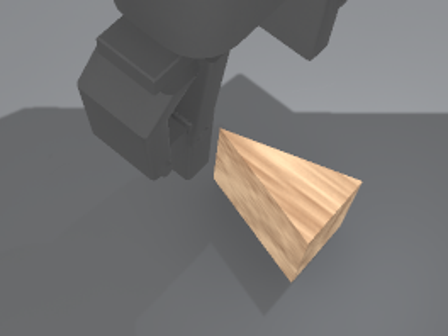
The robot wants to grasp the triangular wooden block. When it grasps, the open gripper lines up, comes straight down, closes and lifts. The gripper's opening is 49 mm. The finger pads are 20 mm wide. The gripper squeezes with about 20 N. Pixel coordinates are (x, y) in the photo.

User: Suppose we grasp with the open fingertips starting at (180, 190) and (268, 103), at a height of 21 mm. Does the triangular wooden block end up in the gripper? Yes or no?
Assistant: Yes
